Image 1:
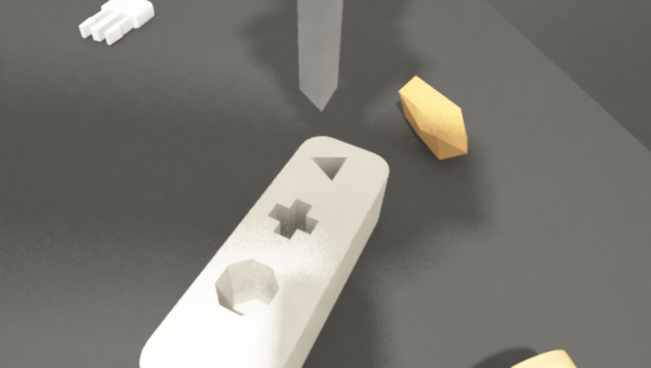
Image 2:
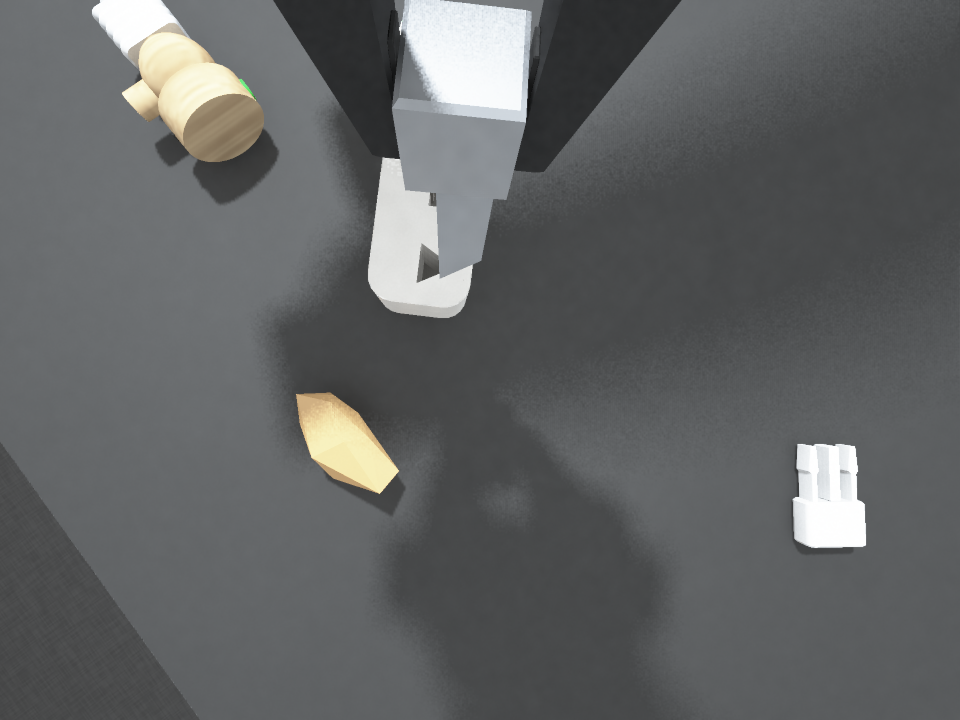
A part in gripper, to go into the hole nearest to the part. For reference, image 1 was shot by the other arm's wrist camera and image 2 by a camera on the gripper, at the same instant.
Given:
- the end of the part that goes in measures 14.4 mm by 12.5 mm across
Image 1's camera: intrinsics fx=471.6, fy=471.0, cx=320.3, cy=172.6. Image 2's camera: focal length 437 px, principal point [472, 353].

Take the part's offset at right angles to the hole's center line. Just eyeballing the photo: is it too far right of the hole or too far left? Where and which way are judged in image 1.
It's too far left.
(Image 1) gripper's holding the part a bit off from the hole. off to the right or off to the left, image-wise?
to the left
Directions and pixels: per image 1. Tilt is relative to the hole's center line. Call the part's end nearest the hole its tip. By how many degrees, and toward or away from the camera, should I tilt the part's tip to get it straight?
8 degrees, toward the camera.
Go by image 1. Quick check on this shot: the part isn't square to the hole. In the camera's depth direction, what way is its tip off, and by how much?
Away from the camera, 8°
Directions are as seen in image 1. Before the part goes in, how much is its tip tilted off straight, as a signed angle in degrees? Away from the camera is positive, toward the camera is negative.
+8°
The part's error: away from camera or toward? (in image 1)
Away from the camera.
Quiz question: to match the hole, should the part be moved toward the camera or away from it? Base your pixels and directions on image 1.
Toward it
